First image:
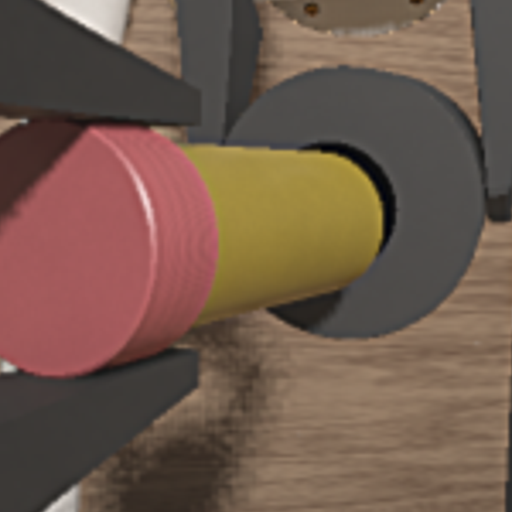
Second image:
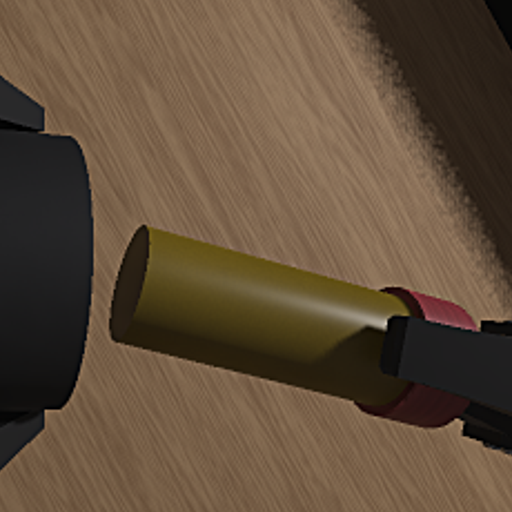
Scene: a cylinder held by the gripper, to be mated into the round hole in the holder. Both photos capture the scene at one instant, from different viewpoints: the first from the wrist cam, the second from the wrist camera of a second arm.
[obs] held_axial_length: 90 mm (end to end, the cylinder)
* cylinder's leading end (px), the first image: (317, 222)
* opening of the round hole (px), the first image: (329, 208)
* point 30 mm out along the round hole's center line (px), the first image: (301, 224)
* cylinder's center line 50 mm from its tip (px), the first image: (199, 233)
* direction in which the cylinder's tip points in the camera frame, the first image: [0.44, 0.00, 0.90]
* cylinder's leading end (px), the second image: (128, 282)
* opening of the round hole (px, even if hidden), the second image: (57, 283)
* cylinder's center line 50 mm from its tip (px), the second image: (303, 329)
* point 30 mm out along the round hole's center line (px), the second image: (170, 288)
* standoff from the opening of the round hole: 19 mm
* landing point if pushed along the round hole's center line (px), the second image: (57, 280)
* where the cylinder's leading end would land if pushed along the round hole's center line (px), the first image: (333, 212)

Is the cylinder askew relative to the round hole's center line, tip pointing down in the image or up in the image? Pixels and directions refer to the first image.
down

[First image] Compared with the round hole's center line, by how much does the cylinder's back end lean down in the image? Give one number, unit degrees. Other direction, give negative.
-4

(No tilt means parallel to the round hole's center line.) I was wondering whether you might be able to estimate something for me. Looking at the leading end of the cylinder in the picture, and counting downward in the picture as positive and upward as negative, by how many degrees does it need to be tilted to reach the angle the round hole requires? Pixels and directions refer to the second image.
+12°

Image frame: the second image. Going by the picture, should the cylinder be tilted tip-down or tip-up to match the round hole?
tip-down
